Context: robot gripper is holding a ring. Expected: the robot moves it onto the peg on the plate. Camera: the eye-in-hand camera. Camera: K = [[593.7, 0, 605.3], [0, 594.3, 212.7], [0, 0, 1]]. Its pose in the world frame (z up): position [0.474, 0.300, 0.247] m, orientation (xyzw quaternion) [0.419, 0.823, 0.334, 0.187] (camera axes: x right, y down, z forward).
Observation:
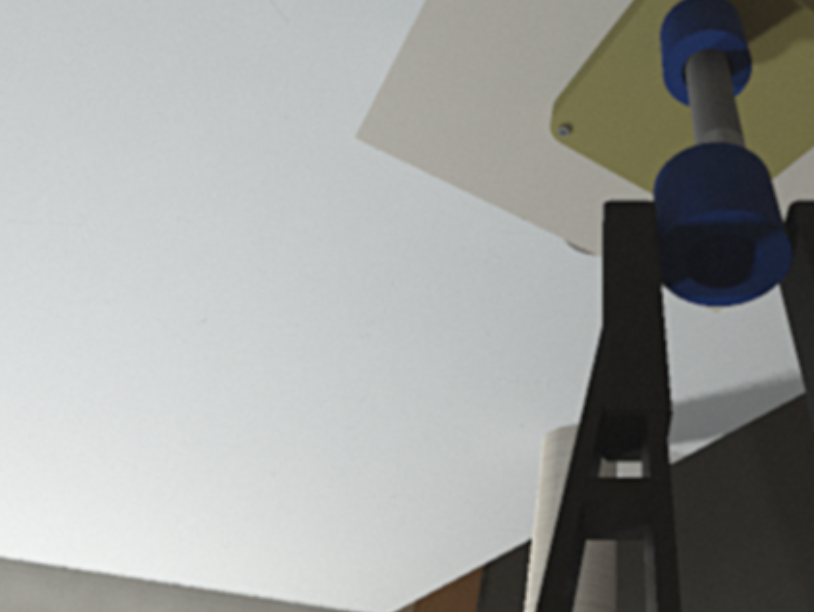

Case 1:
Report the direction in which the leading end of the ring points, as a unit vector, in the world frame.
[0.07, 0.07, -1.00]

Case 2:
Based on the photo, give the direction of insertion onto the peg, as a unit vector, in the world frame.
[0.00, 0.00, -1.00]

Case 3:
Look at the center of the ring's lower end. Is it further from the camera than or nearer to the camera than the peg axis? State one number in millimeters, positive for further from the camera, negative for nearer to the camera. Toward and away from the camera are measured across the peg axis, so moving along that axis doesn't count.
-4.2

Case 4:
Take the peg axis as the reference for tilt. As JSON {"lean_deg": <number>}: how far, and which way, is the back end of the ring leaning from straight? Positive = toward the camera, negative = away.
{"lean_deg": 5.5}

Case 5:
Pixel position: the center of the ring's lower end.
[711, 190]

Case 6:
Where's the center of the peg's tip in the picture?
[720, 148]

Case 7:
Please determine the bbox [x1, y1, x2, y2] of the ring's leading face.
[653, 141, 771, 234]

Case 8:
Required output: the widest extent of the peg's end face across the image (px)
50 px

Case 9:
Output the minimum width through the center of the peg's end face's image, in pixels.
38 px

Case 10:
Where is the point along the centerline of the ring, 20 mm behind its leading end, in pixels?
[722, 260]

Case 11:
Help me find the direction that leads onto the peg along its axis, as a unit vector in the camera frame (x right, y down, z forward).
[0.03, -0.71, 0.71]

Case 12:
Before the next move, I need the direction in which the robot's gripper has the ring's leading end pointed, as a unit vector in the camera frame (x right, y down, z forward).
[0.05, -0.64, 0.77]

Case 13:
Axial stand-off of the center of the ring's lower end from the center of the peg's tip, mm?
17.6 mm

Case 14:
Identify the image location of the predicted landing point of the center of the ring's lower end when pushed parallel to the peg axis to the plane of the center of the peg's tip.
[703, 135]
